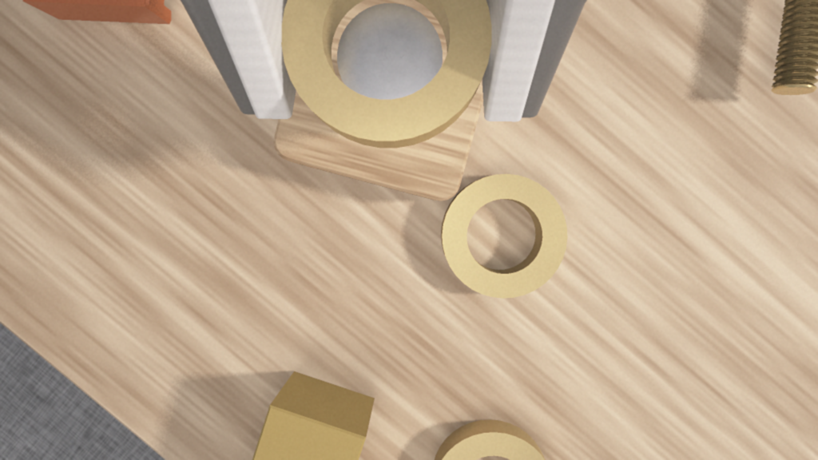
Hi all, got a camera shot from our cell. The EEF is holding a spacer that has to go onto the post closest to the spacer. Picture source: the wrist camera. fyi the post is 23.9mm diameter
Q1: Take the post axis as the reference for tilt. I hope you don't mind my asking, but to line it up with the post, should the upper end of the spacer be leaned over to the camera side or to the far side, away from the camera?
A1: Camera side
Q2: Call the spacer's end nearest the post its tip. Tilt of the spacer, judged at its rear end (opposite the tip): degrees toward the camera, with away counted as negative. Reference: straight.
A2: -2°
